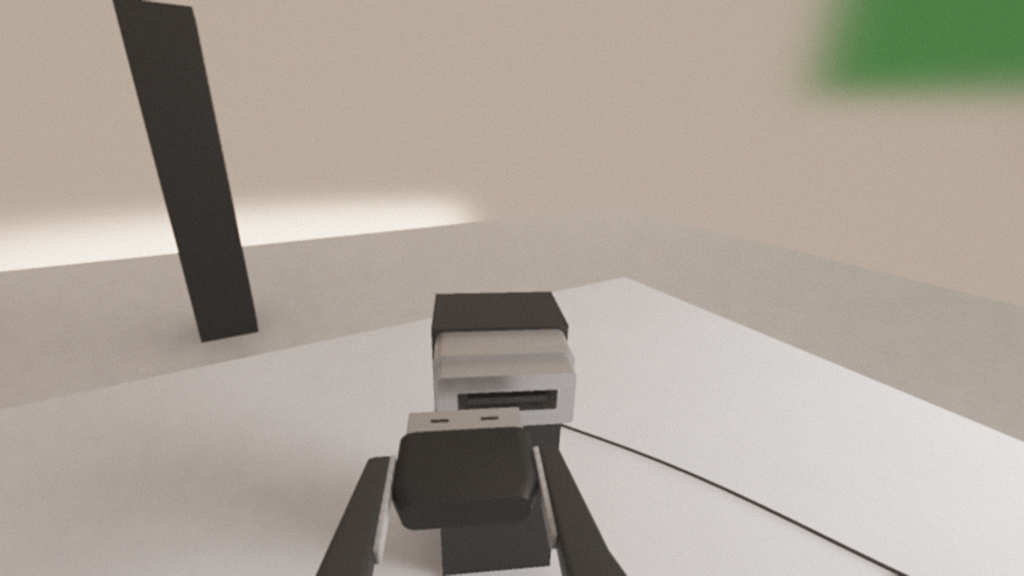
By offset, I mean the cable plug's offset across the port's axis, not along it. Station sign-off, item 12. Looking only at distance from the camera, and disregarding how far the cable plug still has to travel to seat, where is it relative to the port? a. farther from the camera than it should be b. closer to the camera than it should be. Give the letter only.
b
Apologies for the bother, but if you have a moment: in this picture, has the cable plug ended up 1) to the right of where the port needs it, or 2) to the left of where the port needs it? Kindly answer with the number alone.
2
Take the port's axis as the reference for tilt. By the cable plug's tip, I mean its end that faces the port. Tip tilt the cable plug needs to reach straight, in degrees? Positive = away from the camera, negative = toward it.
+4°
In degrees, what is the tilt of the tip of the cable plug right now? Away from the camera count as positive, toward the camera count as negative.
-4°
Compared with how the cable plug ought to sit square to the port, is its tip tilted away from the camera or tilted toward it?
Toward it
